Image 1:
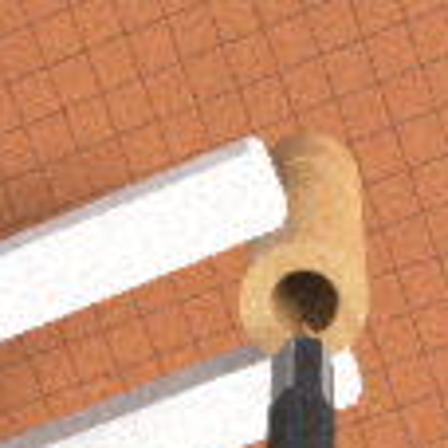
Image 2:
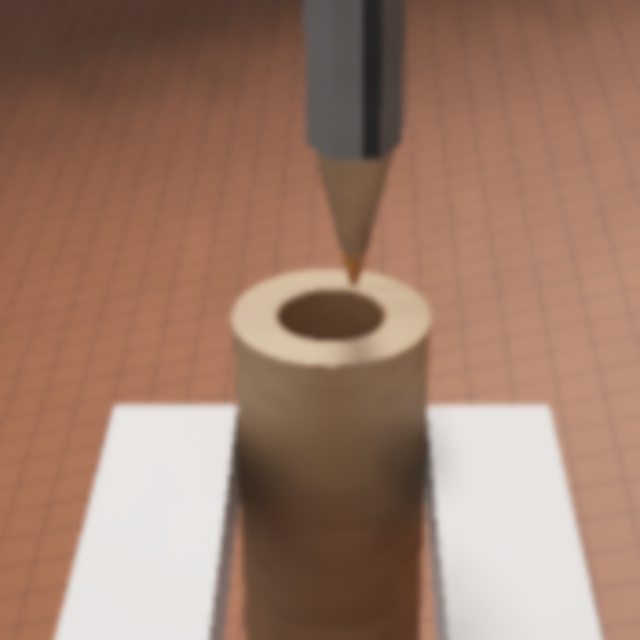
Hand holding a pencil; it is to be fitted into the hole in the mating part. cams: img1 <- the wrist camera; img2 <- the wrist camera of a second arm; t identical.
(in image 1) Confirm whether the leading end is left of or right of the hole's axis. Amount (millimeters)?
0.1 mm right
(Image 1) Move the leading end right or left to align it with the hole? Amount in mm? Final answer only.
0.1 mm left
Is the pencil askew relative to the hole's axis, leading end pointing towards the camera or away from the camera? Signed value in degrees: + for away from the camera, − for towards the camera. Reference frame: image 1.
0
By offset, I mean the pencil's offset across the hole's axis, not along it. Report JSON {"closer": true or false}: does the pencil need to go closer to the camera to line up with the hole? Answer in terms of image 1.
{"closer": true}
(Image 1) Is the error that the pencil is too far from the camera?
Yes
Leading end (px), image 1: (304, 327)
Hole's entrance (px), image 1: (303, 303)
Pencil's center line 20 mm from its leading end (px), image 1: (302, 379)
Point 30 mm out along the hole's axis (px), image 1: (301, 381)
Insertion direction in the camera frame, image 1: [0.03, -0.46, 0.89]
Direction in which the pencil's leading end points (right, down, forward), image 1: [0.03, -0.46, 0.89]
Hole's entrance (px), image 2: (331, 314)
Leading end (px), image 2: (353, 284)
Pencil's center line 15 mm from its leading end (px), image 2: (354, 130)
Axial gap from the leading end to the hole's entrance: 3.6 mm
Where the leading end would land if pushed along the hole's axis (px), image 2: (353, 318)
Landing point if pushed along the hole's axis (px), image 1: (304, 318)
